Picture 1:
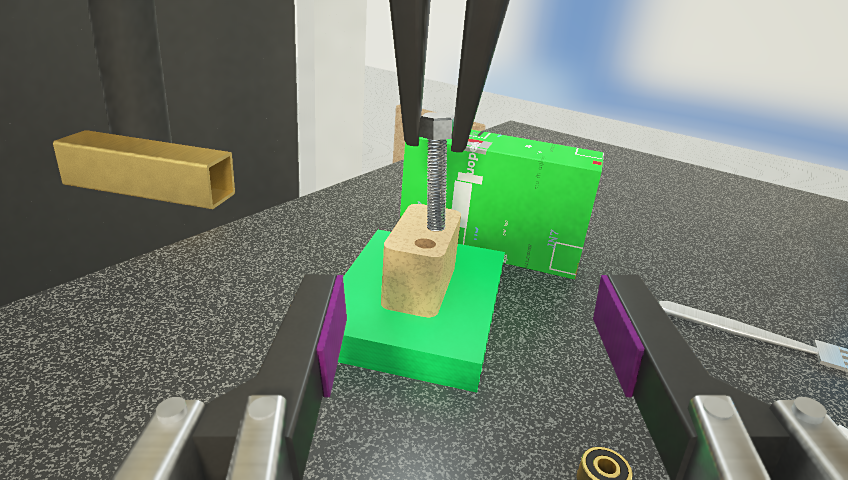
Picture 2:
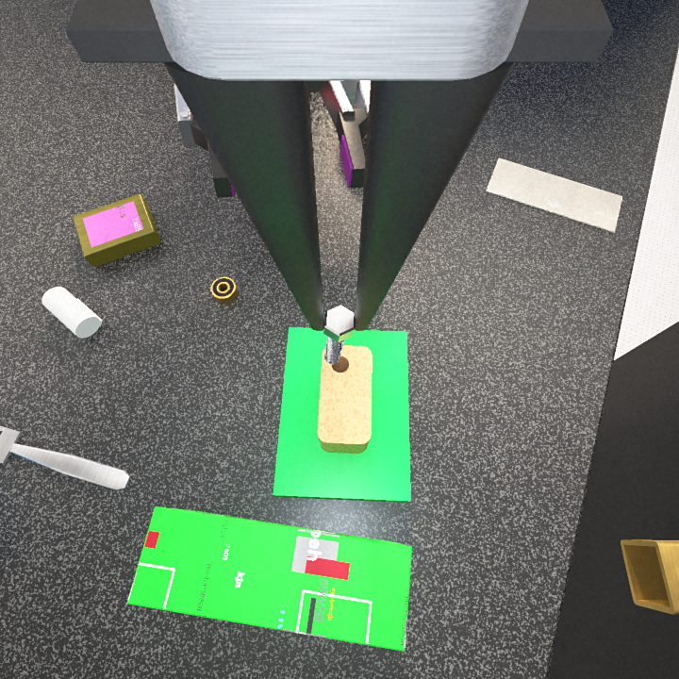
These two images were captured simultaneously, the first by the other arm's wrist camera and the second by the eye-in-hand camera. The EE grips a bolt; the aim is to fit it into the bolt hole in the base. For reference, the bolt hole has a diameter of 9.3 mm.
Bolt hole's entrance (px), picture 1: (425, 243)
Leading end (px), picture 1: (436, 228)
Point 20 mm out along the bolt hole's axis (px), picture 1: (429, 200)
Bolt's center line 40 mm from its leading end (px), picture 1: (437, 132)
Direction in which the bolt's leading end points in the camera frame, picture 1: [-0.01, 0.91, 0.42]
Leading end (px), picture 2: (332, 357)
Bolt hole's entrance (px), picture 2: (340, 364)
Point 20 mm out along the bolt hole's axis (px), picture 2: (340, 349)
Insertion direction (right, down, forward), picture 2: [0.00, 0.40, 0.92]
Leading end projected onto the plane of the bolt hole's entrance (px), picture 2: (332, 362)
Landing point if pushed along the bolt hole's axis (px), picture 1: (434, 245)
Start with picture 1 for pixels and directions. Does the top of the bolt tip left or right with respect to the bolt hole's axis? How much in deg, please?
Left, 5 degrees
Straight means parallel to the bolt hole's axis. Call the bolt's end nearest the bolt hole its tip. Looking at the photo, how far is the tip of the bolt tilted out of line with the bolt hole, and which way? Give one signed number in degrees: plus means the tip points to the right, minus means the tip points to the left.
5°
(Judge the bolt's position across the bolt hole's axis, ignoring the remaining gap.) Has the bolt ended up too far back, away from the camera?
No
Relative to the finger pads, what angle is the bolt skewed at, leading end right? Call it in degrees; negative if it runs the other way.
5
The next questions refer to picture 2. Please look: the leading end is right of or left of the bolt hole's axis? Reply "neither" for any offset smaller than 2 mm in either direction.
Left
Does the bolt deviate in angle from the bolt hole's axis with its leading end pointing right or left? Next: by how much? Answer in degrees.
Left, 5 degrees
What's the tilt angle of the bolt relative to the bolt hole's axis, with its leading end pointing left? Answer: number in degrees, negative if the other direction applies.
5
